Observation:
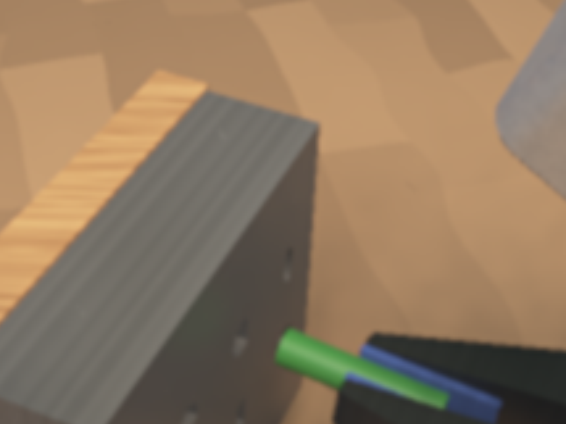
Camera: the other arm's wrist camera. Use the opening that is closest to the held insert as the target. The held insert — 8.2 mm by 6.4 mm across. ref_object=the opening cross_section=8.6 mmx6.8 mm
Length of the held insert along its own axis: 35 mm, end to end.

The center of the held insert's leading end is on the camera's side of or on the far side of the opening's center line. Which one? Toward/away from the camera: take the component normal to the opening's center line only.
far side
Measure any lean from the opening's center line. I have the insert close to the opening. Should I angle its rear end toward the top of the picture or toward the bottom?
Top
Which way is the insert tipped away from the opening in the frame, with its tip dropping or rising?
rising
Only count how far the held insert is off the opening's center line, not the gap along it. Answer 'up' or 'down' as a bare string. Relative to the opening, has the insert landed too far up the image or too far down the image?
up
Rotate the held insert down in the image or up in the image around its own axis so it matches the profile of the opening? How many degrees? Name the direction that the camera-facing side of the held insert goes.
Unclear from this view: somewhere between 3 degrees up and 28 degrees down. I'd look again from closer, or from another side.
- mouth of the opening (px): [242, 336]
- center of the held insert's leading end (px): [284, 346]
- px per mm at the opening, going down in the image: 4.9
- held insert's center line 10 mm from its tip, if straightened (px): [328, 361]
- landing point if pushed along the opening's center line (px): [251, 335]
